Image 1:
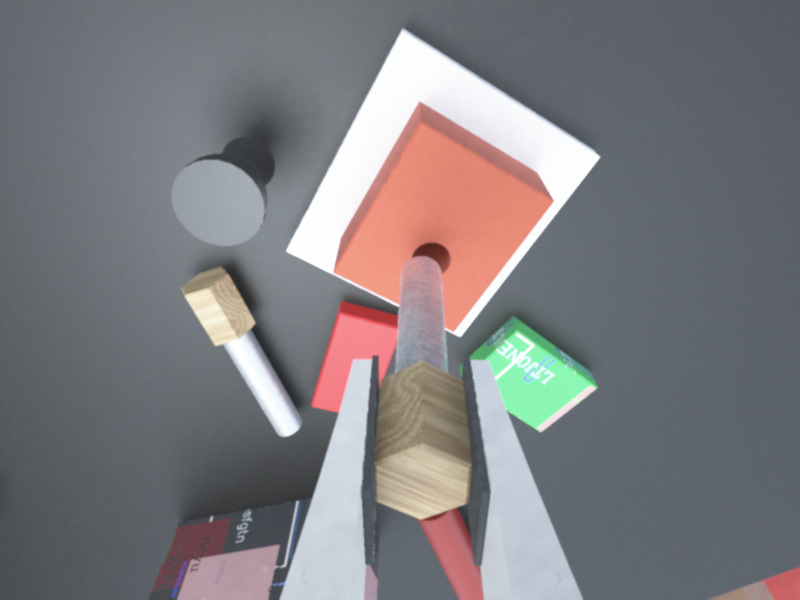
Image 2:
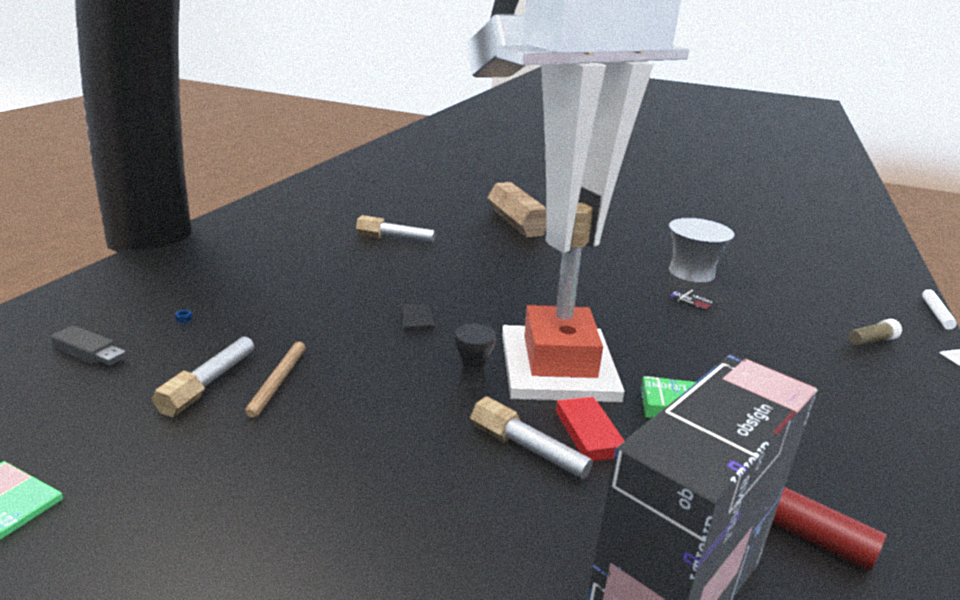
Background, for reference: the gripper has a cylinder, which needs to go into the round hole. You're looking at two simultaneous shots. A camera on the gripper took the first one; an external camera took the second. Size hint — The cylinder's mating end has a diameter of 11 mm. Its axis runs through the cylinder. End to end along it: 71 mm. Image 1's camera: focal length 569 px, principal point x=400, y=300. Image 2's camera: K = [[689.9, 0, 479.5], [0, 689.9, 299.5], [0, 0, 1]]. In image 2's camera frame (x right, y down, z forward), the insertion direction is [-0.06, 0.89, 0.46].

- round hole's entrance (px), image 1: x=431, y=260
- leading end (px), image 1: x=421, y=274
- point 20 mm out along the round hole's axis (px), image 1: x=434, y=296
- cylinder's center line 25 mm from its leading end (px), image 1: x=421, y=326
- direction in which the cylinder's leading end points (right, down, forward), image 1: [0.03, -0.52, 0.85]
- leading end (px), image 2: x=564, y=315
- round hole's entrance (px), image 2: x=567, y=329
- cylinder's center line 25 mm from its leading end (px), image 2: x=568, y=279
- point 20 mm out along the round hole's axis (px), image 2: x=571, y=301
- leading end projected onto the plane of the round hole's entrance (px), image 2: x=562, y=330
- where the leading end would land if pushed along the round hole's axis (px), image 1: x=420, y=256
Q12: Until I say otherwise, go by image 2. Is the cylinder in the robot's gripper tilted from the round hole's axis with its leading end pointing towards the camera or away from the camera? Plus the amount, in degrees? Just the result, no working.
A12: 0.9° away
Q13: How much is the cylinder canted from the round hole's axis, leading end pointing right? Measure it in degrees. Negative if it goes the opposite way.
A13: 0.9
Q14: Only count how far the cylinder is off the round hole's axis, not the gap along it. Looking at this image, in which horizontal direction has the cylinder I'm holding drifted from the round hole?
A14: To the left.
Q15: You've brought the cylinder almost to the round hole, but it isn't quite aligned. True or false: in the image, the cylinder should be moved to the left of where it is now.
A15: False
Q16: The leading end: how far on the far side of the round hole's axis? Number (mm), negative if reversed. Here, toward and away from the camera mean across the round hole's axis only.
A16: -1
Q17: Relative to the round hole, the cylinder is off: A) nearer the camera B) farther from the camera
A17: A
